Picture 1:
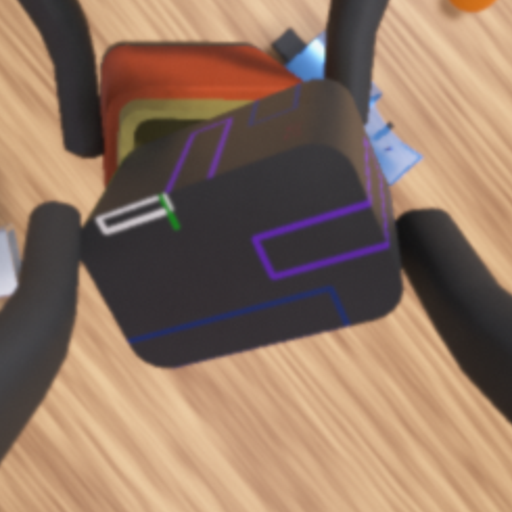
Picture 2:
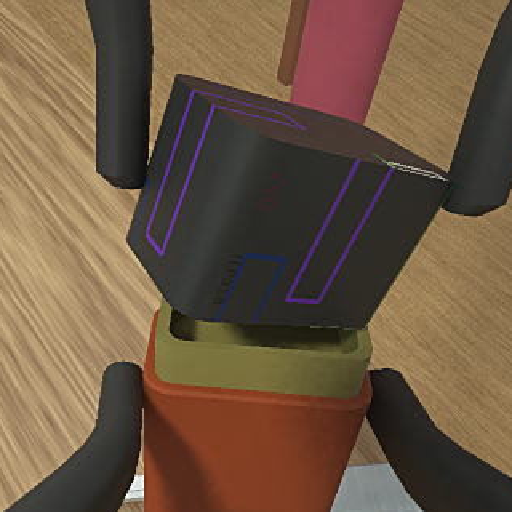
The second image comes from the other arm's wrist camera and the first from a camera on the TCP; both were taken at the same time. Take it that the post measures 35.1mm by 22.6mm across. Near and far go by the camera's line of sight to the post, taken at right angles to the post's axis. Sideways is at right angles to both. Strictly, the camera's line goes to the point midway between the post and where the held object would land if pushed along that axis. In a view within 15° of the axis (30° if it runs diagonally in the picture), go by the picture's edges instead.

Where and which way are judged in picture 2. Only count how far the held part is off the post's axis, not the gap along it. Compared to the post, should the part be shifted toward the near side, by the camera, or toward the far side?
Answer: Toward the far side, 0.7 mm.

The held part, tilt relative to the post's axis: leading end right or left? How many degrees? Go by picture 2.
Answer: Left, 15.5°

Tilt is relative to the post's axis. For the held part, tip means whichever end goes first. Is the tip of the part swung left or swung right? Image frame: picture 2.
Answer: It's swung left.

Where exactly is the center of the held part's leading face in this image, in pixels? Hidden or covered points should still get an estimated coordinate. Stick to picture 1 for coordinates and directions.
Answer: [250, 186]

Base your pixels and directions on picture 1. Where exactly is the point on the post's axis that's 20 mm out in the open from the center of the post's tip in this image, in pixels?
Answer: [247, 219]

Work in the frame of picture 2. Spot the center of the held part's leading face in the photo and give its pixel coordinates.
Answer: [247, 280]

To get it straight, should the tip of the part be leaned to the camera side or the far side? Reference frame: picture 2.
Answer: Lean it 9.5° to the far side.

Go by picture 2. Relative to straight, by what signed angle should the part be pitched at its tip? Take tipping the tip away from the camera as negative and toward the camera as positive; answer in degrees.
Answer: -9.5°

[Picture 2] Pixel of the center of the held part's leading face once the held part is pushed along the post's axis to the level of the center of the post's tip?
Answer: [243, 310]

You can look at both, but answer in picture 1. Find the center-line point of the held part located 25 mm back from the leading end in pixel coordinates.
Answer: [231, 267]

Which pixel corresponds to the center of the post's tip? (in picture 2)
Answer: [261, 310]

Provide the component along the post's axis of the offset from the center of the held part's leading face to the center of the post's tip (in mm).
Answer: 6.1 mm

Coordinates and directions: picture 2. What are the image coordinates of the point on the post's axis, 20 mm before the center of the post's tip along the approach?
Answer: [279, 202]

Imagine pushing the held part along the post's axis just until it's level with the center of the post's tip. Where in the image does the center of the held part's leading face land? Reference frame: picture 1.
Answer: [242, 174]

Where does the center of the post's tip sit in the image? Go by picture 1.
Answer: [224, 176]

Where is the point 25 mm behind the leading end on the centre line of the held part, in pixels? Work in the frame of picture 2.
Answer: [316, 129]

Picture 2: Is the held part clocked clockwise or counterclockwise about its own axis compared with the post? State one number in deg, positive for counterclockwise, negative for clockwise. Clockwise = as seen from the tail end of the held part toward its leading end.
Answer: +28.1

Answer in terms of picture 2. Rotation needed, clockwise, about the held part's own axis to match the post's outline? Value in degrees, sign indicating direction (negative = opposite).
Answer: +28.1

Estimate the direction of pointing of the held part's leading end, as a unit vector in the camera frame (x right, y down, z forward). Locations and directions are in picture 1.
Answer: [0.29, -0.45, 0.84]

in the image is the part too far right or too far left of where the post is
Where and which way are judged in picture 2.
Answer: too far left

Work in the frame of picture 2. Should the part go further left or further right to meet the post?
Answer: right

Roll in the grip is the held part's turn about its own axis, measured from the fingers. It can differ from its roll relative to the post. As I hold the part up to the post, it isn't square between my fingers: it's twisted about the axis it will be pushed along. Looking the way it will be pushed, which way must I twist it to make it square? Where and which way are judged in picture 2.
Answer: Clockwise

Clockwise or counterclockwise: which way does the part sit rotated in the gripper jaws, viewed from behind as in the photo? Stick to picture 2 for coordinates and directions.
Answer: Counterclockwise
